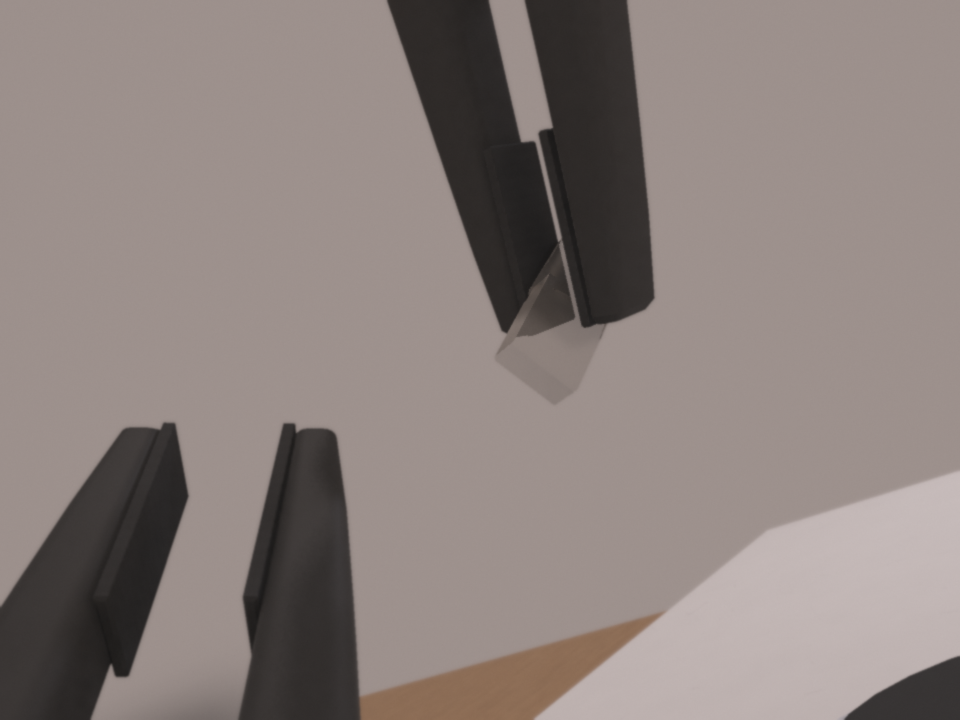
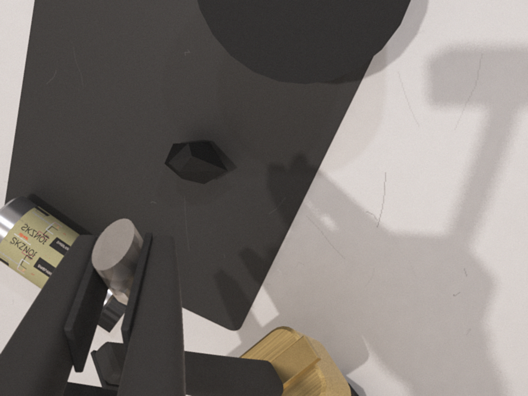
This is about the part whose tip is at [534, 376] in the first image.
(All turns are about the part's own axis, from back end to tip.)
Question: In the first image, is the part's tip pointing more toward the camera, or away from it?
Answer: Toward
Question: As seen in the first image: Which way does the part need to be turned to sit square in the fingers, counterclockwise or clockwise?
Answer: Clockwise
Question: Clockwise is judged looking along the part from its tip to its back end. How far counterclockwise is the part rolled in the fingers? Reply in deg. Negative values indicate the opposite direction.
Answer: 25.3
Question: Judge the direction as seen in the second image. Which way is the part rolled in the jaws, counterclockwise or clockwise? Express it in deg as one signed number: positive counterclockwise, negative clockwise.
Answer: -25.3
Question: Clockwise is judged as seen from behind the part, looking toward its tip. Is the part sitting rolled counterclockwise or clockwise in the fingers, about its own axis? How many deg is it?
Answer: 25.3 degrees clockwise
